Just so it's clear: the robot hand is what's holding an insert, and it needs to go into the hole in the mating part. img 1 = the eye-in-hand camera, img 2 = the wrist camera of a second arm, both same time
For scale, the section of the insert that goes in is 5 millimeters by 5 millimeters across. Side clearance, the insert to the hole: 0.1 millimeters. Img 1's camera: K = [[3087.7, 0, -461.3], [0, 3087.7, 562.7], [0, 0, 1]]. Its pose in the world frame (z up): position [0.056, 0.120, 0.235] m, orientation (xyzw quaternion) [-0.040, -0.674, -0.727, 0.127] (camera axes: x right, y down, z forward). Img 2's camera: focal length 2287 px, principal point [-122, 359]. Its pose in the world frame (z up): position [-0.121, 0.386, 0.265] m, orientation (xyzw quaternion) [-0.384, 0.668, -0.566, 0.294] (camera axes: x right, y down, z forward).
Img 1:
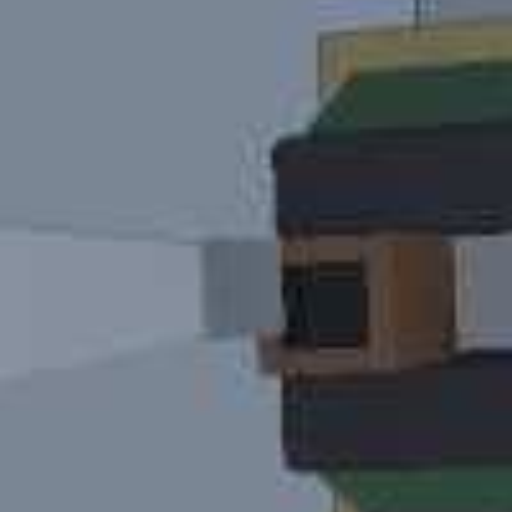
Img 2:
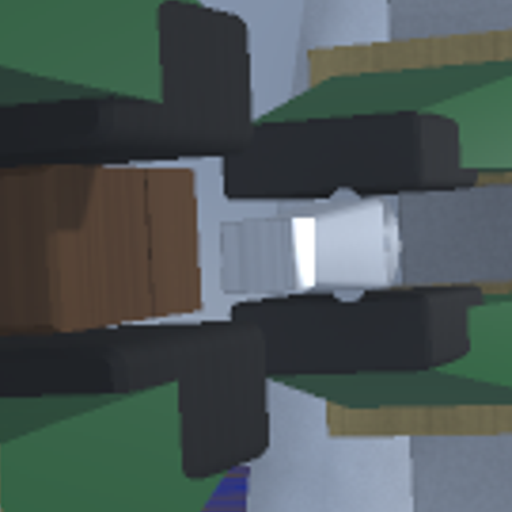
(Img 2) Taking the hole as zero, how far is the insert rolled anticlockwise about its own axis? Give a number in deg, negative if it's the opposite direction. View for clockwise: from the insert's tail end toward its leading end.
0
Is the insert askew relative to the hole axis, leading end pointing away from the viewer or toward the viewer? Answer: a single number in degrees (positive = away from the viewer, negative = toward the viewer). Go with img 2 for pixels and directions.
-7
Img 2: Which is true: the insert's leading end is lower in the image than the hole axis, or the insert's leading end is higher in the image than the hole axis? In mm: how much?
Lower, 1.4 mm
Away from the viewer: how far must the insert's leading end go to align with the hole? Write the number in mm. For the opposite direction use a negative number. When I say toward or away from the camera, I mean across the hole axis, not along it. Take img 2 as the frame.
0.5
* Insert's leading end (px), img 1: [237, 287]
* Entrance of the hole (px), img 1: [323, 305]
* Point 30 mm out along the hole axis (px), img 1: [209, 315]
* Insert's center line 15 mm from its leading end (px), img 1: [134, 293]
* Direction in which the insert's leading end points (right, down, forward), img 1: [0.53, -0.09, 0.84]
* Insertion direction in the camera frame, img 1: [0.43, -0.09, 0.90]
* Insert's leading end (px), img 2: [256, 256]
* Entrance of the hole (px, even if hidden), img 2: [131, 244]
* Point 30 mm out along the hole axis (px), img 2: [266, 236]
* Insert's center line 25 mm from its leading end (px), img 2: [304, 250]
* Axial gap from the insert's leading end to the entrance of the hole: 25.4 mm
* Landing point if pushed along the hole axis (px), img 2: [140, 266]
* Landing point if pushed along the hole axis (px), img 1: [331, 282]
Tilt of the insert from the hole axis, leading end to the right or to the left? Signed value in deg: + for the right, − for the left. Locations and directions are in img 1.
7
